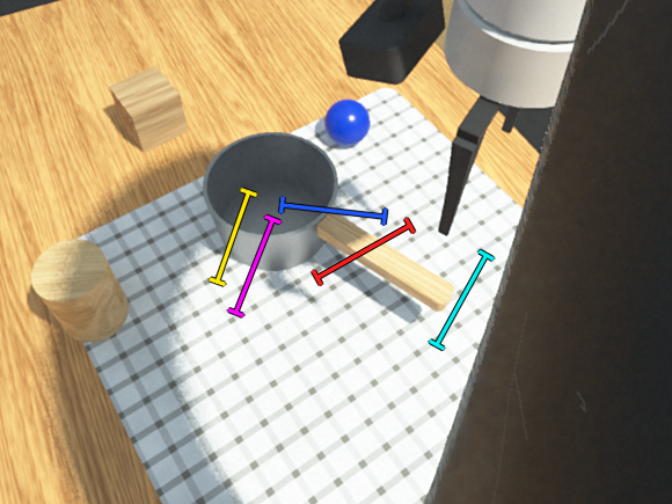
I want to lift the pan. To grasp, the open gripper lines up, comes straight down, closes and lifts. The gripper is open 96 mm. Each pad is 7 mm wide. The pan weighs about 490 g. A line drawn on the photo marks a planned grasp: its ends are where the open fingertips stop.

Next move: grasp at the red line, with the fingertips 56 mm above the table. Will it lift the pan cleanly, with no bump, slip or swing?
No
